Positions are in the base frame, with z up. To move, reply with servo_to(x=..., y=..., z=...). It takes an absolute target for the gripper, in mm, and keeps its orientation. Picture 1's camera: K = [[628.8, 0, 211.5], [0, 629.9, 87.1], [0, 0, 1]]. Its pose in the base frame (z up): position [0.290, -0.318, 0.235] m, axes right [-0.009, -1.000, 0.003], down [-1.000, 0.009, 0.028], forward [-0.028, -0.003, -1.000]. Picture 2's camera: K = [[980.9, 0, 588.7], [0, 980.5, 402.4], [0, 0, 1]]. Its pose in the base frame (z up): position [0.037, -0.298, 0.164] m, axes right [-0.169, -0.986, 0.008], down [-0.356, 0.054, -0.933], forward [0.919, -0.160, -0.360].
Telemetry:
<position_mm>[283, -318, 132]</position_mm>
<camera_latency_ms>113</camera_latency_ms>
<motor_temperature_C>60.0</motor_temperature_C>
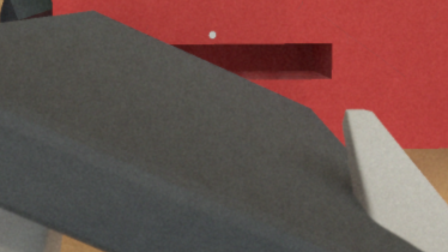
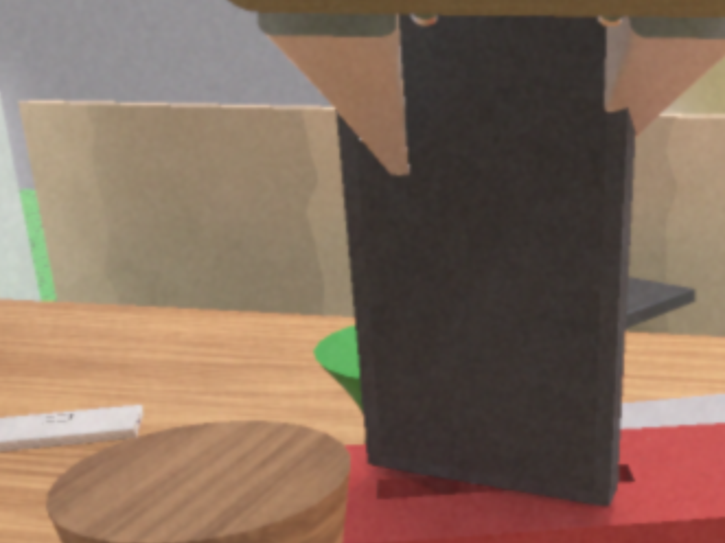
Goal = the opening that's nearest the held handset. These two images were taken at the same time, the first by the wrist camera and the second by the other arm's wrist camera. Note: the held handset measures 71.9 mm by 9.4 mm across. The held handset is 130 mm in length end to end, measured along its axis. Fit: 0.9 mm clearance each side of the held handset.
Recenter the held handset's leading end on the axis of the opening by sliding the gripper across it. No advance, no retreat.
servo_to(x=286, y=-323, z=132)

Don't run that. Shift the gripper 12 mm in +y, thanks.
servo_to(x=283, y=-306, z=132)
